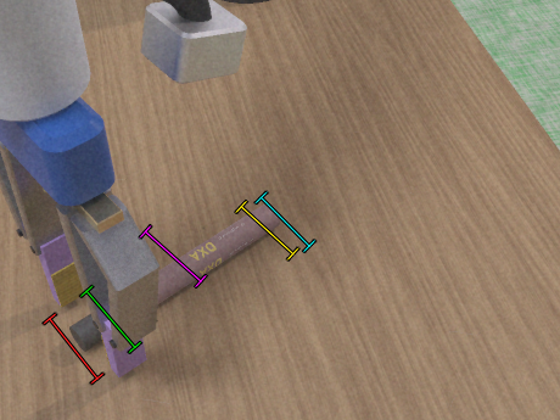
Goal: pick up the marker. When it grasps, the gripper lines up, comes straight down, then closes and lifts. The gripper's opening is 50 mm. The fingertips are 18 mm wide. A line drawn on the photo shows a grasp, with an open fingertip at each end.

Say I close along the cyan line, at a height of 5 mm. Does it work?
Yes
